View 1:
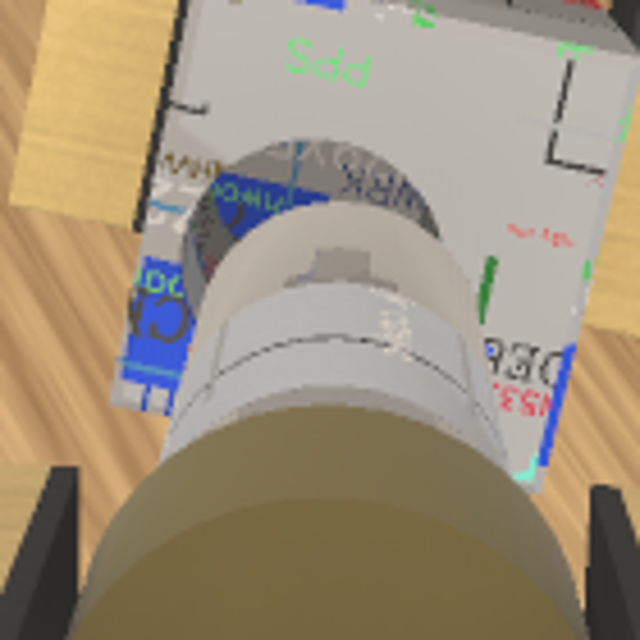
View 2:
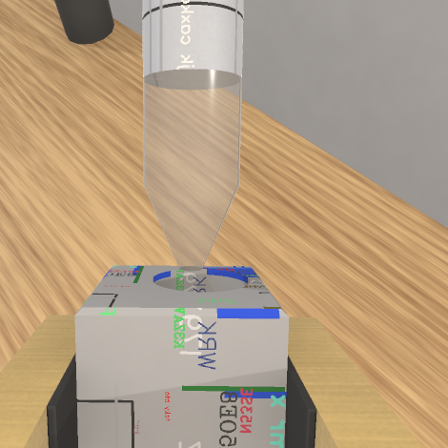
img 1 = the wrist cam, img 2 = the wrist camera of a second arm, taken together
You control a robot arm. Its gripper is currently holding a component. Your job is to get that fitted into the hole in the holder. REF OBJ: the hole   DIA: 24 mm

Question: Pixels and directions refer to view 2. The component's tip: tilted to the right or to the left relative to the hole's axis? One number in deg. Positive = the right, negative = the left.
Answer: 0
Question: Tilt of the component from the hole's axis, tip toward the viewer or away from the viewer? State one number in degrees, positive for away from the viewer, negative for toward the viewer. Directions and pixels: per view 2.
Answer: 0
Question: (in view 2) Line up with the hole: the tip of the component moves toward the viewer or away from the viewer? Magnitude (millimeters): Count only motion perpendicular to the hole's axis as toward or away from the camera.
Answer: 1.0 mm away
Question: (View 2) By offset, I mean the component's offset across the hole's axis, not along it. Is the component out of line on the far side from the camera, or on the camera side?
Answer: On the camera side, 1.0 mm.
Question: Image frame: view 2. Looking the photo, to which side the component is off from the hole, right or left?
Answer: Left
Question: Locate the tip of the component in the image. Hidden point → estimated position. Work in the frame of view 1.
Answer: [341, 272]
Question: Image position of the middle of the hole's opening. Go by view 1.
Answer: [312, 268]
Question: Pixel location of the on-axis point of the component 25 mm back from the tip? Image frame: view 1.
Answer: [338, 358]
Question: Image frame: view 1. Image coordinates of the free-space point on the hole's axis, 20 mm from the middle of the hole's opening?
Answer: [306, 333]
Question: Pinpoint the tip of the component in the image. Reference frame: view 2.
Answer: [190, 268]
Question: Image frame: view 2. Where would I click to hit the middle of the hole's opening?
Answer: [200, 279]
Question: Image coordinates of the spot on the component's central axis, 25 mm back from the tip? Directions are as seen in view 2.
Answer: [191, 164]
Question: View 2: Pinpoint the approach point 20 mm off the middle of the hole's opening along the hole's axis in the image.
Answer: [201, 197]
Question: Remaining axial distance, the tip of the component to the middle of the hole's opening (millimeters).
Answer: 2.8 mm
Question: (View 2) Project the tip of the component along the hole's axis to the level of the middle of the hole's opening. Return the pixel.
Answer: [190, 279]
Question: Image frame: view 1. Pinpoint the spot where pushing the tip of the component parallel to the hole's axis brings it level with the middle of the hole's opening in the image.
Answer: [341, 264]
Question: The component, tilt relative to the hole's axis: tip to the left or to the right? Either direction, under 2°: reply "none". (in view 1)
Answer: none
